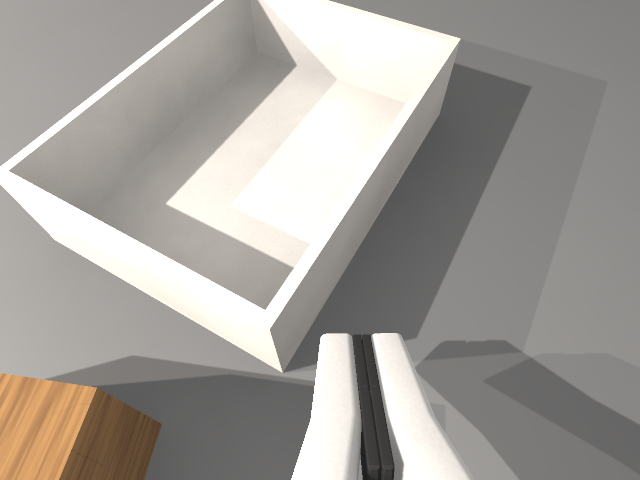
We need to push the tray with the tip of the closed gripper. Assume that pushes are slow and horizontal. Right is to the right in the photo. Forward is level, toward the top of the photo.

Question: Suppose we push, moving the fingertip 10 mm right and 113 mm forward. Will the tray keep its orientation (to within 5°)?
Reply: No
